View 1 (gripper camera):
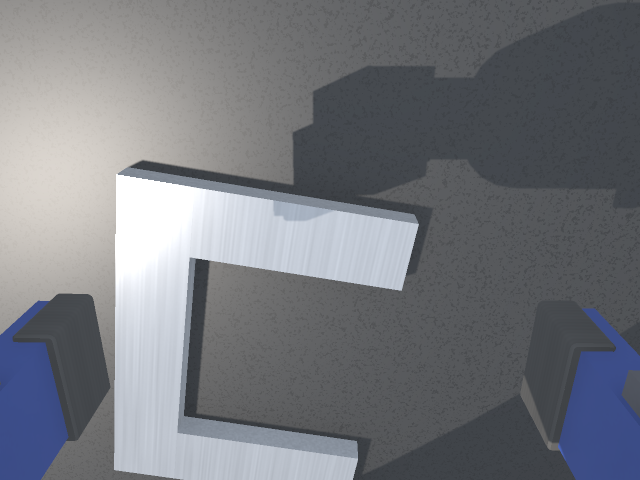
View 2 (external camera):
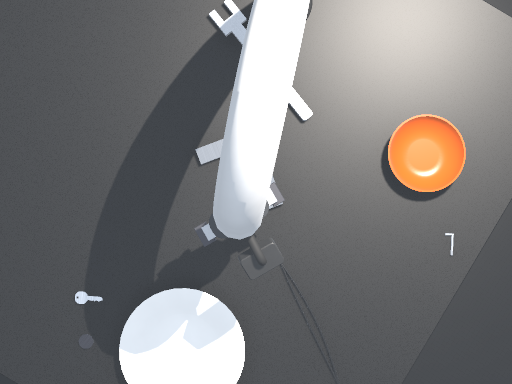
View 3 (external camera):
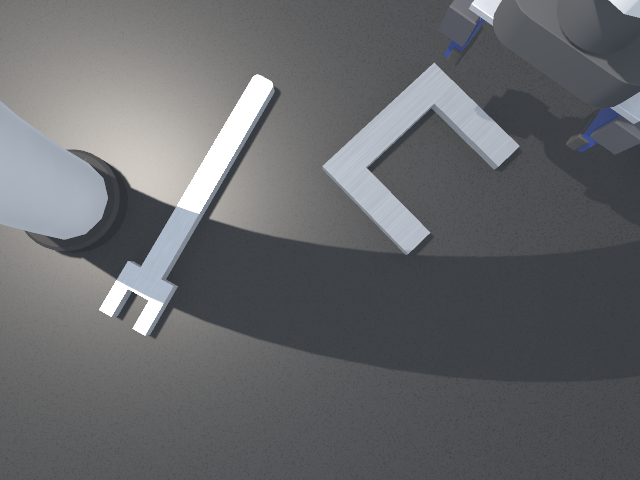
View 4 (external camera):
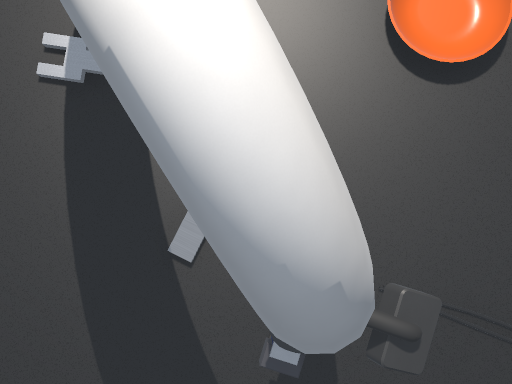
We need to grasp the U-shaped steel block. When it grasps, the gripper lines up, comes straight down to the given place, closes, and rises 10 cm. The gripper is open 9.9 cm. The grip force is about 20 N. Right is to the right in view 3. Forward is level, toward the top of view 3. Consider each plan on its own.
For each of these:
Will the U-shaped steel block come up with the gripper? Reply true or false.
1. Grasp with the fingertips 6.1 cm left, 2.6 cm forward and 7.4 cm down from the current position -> false
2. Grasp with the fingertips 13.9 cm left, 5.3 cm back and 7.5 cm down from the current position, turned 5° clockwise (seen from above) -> false
